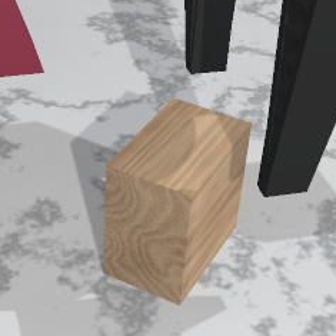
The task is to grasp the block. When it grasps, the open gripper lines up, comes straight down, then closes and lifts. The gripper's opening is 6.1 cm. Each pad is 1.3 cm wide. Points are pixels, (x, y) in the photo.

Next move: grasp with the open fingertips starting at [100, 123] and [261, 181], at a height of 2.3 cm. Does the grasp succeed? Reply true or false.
true
